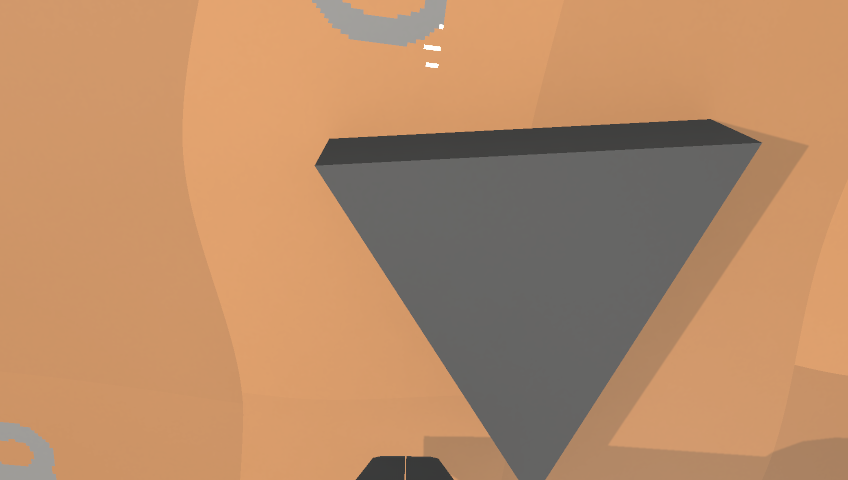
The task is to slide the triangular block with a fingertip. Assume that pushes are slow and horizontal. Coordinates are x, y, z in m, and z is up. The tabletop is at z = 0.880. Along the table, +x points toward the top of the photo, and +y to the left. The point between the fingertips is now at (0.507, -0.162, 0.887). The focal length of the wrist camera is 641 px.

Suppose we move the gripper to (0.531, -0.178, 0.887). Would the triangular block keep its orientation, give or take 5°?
No.
